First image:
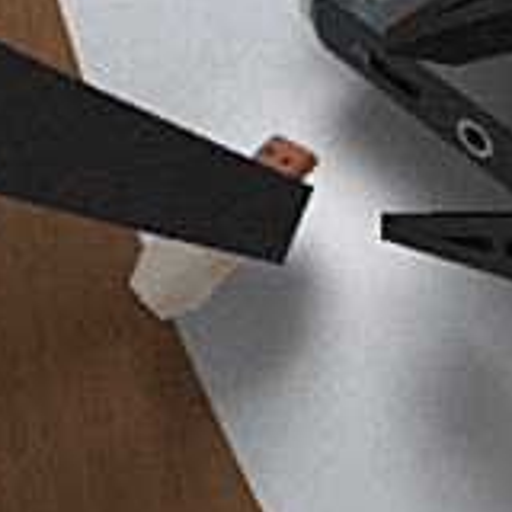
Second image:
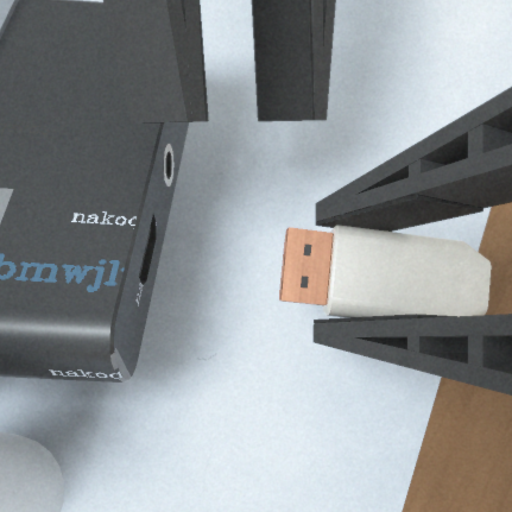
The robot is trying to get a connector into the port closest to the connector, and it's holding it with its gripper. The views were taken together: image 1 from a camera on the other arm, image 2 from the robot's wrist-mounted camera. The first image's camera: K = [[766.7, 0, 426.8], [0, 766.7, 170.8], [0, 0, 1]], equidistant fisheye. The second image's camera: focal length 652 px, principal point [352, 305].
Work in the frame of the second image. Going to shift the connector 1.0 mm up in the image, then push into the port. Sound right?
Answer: No. Swing the connector's tail end 3 degrees up in the image and 8 degrees closer to the camera, pivoting on its leading end. Twist it 28 degrees clockwise, as seen from its tail end. Then make that move, and push it straight in.
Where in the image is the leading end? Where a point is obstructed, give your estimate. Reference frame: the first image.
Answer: [299, 149]
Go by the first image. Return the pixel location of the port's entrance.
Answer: [393, 76]
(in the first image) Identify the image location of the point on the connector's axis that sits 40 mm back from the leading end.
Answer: [150, 297]
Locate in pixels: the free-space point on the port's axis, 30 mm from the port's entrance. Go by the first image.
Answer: [283, 163]
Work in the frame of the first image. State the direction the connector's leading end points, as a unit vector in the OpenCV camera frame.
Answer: [0.66, -0.68, 0.32]
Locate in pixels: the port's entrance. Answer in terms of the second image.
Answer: [148, 251]
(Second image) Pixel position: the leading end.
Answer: [282, 264]
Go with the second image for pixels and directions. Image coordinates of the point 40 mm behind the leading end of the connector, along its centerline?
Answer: [478, 287]
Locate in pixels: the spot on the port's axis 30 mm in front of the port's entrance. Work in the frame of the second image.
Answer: [307, 260]
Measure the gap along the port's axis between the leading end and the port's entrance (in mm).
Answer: 25.4 mm
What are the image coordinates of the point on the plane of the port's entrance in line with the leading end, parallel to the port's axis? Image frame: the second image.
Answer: [149, 257]
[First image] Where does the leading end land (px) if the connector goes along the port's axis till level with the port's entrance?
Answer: [391, 78]
